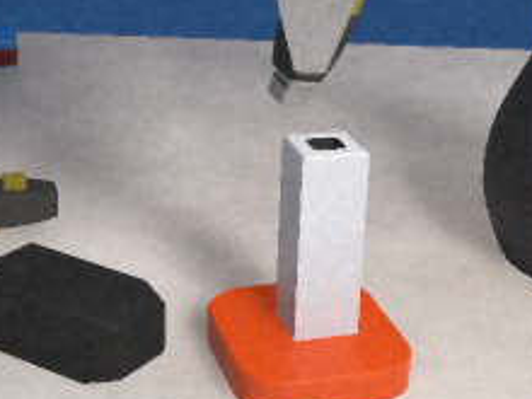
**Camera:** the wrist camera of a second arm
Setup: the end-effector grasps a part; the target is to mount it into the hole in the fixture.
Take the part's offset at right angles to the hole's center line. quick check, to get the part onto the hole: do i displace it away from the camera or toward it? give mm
away from the camera, 3.4 mm
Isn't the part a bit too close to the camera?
Yes
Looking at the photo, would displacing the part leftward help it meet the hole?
No
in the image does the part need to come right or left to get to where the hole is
right
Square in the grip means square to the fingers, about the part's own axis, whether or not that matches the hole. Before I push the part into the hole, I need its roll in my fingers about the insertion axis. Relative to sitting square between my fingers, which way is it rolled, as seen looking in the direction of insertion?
Counterclockwise
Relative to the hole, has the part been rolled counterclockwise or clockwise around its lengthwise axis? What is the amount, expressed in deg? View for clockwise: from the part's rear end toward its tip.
Hard to tell from this view: somewhere between 16.0° clockwise and 20.0° counterclockwise. A closer look or another angle would help.
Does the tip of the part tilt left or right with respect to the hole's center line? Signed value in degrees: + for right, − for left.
-18.0
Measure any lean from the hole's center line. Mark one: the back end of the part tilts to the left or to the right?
right
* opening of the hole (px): (325, 143)
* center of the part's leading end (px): (285, 98)
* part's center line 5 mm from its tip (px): (295, 73)
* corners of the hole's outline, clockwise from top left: (303, 138), (336, 136), (348, 148), (314, 150)
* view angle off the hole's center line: 70.3°
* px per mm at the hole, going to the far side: 1.9
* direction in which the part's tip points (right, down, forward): [-0.37, 0.86, 0.35]
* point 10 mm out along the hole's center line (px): (328, 89)
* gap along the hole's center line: 9.0 mm
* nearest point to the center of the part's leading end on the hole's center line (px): (328, 94)
